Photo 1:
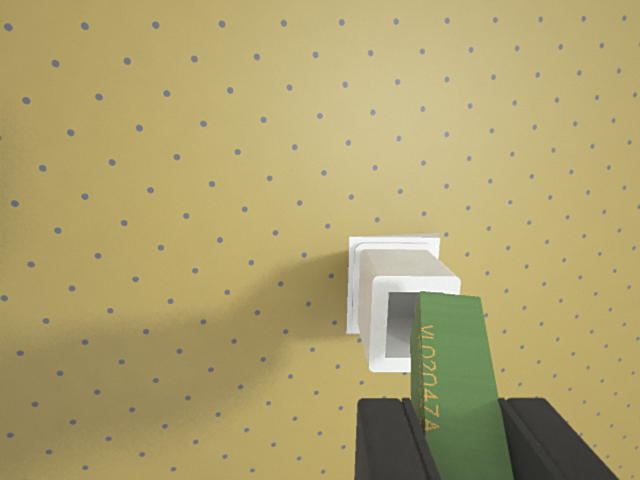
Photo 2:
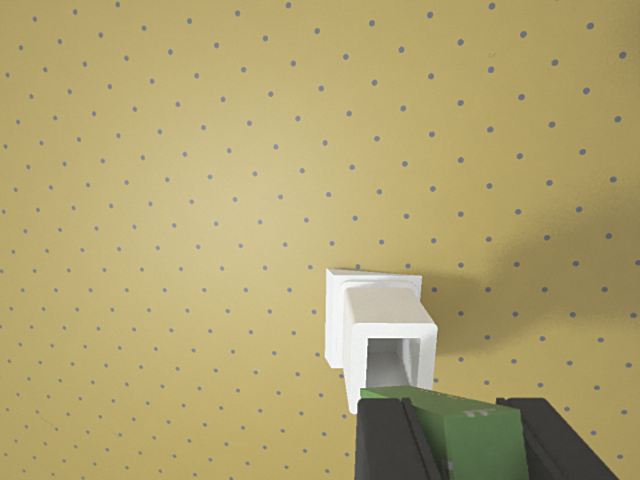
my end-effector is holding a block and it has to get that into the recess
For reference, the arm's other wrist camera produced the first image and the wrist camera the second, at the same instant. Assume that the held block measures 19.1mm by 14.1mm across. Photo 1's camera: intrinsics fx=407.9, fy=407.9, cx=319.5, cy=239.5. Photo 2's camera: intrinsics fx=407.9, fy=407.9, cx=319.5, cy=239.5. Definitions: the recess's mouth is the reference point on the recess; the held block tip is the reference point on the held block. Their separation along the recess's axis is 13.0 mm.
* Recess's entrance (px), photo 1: (413, 325)
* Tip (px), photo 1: (442, 317)
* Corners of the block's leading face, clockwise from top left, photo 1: (421, 290), (477, 296), (461, 341), (412, 335)
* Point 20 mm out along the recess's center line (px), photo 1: (433, 361)
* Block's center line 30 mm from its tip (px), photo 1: (452, 435)
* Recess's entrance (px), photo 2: (392, 369)
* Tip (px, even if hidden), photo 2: (386, 423)
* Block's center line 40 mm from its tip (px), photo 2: (462, 462)
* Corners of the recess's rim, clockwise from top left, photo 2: (367, 338), (420, 338), (415, 400), (364, 400)
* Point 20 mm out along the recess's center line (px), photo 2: (407, 412)
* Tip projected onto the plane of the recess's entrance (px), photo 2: (378, 394)
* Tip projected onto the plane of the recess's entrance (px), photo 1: (428, 298)

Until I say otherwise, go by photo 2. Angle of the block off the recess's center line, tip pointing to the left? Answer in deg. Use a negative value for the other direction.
17.7

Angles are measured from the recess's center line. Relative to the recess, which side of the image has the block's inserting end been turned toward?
Left

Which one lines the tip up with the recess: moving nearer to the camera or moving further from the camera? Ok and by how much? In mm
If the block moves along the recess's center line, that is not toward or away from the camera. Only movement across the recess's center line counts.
Nearer, 7 mm

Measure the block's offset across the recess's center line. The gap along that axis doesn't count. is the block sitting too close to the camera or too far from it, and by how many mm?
too far from the camera, 7 mm

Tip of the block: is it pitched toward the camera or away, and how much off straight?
Away, 24.3°

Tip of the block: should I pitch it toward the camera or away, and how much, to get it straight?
Toward, 24.3°
